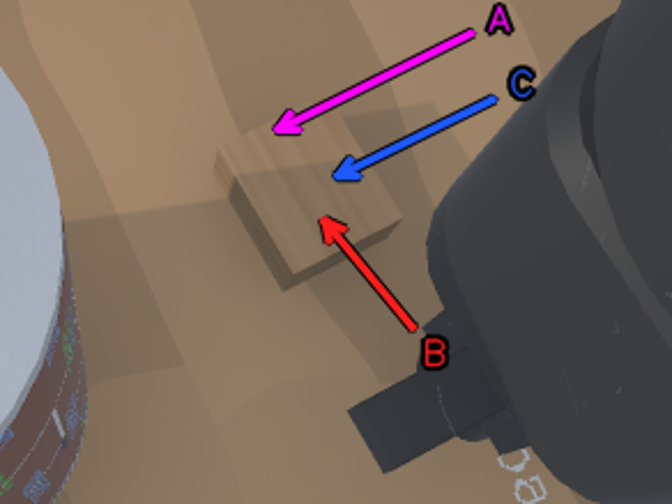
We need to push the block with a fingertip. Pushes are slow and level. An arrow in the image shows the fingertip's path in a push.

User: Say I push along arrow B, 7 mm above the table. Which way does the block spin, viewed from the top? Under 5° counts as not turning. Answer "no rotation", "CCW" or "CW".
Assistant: no rotation
